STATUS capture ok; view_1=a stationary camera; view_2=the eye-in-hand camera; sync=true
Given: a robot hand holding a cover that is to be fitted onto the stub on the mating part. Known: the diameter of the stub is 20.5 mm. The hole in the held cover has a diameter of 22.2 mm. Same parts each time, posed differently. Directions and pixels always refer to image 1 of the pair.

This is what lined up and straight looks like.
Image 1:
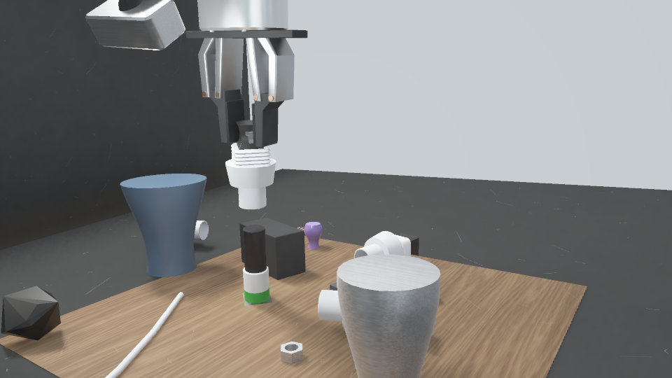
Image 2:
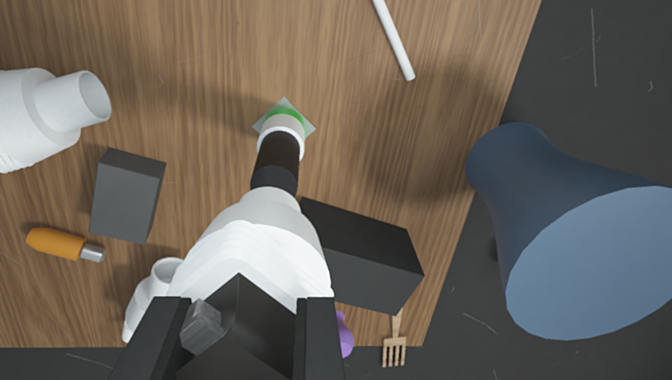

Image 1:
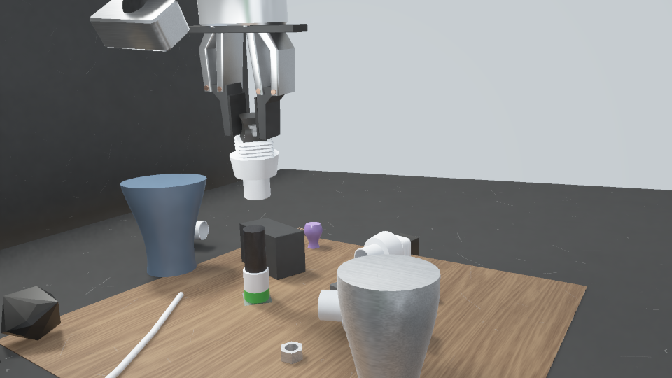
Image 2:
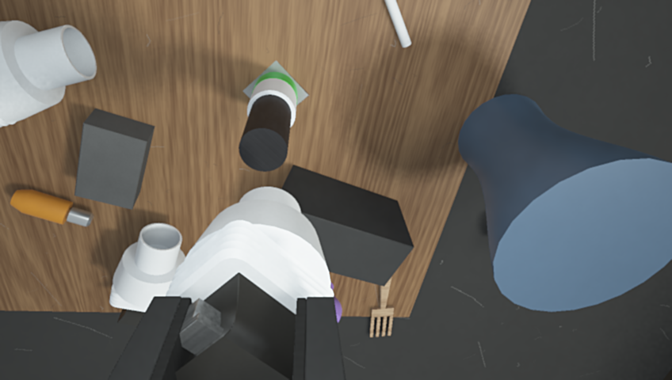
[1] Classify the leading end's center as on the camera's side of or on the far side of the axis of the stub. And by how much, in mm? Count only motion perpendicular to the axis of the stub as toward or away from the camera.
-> Far side, 13.3 mm
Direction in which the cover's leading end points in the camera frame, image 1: [0.02, 0.95, 0.33]
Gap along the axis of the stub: 27.7 mm

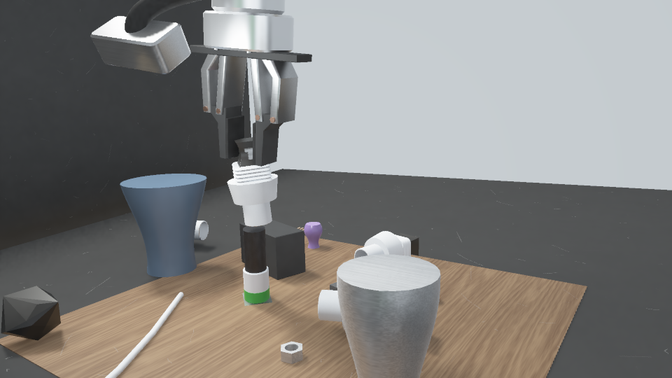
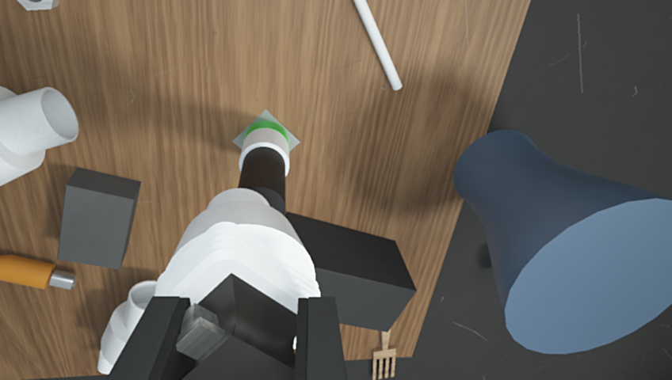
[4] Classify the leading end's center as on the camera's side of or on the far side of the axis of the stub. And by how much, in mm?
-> Camera's side, 6.2 mm
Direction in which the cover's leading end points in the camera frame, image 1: [0.10, 0.97, 0.23]
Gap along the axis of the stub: 8.1 mm
